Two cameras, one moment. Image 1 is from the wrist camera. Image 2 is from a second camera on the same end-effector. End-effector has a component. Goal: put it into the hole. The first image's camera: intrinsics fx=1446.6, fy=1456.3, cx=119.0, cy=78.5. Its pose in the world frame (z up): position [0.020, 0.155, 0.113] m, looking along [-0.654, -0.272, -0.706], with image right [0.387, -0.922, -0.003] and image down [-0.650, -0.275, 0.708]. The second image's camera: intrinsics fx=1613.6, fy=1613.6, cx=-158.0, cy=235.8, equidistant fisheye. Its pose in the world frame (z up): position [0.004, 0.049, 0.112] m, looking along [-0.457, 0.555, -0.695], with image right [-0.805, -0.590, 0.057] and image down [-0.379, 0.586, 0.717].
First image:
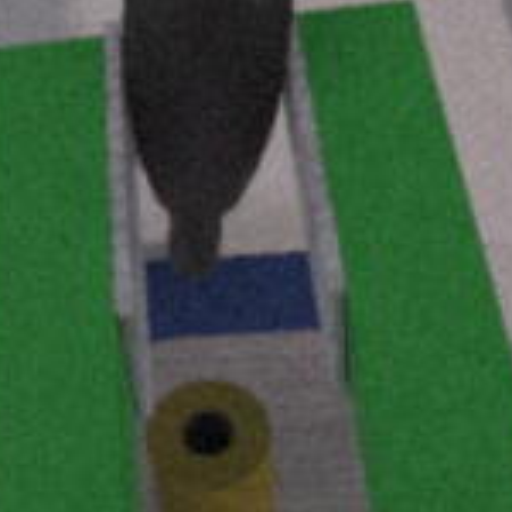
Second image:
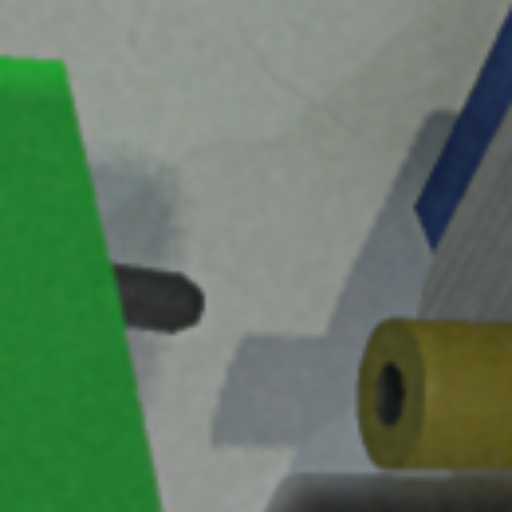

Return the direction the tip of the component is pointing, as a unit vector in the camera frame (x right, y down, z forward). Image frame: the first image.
[0.00, 0.73, 0.68]
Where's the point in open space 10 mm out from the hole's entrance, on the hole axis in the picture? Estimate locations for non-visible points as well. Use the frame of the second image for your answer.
(276, 393)
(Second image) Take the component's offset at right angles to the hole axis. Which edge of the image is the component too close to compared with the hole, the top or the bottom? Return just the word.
top
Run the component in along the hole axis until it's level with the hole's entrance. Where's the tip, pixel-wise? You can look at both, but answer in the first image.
(202, 356)
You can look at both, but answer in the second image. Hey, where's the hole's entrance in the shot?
(389, 395)
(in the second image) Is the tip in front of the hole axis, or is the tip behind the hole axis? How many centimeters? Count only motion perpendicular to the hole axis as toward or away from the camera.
Behind, 0.60 cm
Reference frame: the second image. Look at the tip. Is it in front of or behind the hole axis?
Behind
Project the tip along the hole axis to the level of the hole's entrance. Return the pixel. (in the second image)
(360, 312)
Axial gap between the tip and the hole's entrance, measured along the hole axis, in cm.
1.47 cm
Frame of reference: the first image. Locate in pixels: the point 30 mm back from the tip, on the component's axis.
(206, 29)
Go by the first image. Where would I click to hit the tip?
(192, 267)
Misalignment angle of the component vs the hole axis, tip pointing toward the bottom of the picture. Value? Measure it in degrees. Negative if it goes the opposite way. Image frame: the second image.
6
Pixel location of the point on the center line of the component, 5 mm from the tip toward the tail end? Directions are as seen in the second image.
(139, 298)
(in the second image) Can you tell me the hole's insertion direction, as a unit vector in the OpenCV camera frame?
[0.99, 0.05, 0.13]
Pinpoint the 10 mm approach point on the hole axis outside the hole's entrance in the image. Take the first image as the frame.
(201, 375)
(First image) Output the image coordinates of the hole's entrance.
(208, 433)
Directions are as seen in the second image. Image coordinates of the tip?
(196, 306)
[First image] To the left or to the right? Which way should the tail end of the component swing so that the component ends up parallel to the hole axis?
Left
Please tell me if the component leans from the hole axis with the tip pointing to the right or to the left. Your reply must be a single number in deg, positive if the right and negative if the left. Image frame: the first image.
-6
